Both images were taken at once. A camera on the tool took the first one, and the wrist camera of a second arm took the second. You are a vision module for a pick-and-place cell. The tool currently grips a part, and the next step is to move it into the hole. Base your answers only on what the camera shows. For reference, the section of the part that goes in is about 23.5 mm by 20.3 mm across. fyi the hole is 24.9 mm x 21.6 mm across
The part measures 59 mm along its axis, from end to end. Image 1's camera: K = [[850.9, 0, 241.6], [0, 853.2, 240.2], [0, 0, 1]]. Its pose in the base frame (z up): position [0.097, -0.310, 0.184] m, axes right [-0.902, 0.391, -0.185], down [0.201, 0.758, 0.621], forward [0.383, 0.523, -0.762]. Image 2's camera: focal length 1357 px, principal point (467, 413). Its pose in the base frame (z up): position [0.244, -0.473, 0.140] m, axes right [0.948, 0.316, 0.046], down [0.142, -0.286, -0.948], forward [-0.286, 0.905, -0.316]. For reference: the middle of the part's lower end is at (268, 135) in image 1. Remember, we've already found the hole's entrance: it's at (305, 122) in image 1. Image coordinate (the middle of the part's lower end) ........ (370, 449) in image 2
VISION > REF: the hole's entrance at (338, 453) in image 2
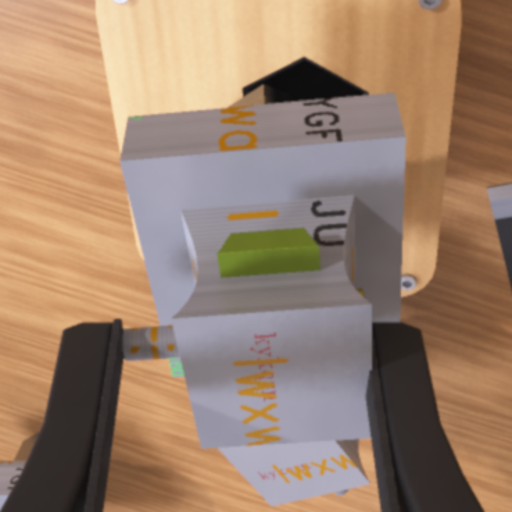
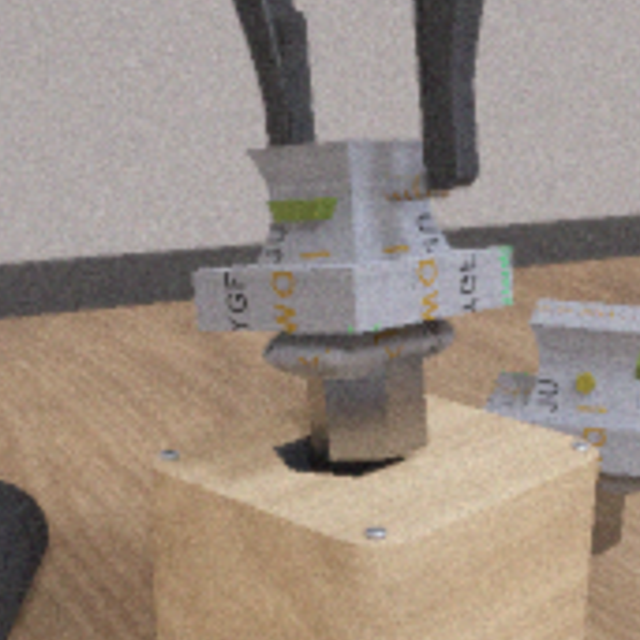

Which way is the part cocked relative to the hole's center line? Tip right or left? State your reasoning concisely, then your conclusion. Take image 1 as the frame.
Tip at (268, 135)
50 mm back along its center line: (276, 331)
If it were straight, that would be at (213, 316)
The difference has a component of 65.2 px right
At about 6.87 px/mm, that's 65.2 / 6.87 = 9.5 mm
Its back end leans asin(9.5 / 50) = 11° that way, so its tip points left
=> Left
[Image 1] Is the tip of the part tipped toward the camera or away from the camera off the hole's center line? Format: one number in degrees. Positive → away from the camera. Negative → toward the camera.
0
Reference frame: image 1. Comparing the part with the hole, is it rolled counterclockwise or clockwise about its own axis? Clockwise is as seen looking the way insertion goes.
Counterclockwise
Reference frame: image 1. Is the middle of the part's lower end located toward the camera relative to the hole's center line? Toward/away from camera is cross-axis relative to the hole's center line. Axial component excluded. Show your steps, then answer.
Image 1: tip at (268, 135), hole at (305, 122)
Image 2: tip at (370, 449), hole at (338, 453)
Let g be the gap along the axis, d the offset away from image 1's camera, and s the offset to the right in image 1
s ≈ -6.0 mm
In image 1 it looks 4.0 mm out along the axis: 0.52 g + 0.85 d + 0.03 s = 4.0
In image 2 it looks 1.0 mm out along the axis: 0.94 g + 0.18 d + 0.29 s = 1.0
Solving: g = 2.2 mm, d = 3.6 mm
=> No
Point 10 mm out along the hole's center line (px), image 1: (298, 150)
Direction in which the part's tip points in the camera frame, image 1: [0.00, -0.66, 0.75]
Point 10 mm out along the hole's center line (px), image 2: (339, 406)
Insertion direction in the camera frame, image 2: [-0.05, 0.95, 0.32]
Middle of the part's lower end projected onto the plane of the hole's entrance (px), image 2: (370, 460)
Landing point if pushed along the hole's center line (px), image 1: (270, 129)
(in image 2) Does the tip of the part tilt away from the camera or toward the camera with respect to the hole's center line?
Toward
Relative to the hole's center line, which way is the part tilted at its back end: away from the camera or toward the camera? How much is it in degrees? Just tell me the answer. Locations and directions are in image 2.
Away, 9°
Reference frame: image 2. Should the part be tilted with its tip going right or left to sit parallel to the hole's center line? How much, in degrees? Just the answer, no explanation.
Left, 6°
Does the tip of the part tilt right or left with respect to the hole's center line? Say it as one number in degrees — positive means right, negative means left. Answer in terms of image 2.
6
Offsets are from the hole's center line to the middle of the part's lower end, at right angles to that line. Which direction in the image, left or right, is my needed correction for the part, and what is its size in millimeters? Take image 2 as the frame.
Left, 6.2 mm
